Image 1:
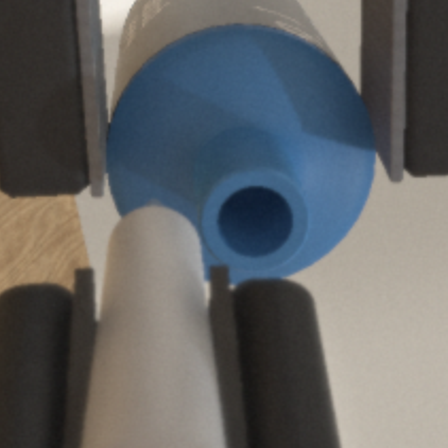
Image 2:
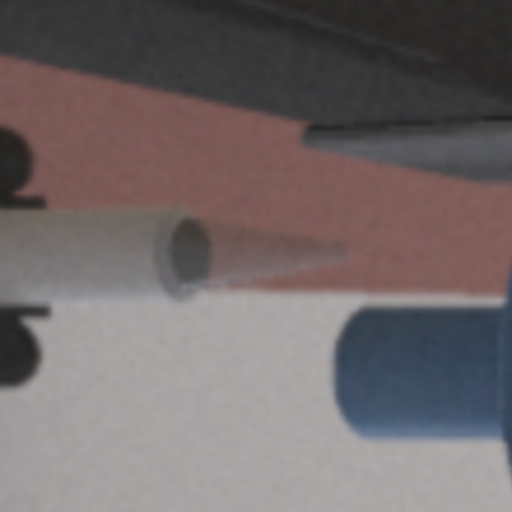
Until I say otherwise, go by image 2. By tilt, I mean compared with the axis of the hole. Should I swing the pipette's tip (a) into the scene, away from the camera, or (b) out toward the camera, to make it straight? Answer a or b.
b
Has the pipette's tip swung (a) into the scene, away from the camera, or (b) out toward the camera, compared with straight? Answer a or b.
a
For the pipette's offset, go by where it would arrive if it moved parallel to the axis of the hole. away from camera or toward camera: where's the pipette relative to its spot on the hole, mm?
toward camera, 2.3 mm
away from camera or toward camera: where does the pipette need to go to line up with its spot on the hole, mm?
away from camera, 2.3 mm
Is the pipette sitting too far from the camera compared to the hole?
No
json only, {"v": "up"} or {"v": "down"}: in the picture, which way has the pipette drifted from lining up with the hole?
{"v": "up"}
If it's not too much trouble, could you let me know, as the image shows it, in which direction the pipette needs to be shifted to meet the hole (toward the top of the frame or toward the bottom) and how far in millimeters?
Toward the bottom of the frame, 11.2 mm
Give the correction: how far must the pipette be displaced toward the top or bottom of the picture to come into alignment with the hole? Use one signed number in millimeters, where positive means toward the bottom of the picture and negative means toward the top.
+11.2 mm
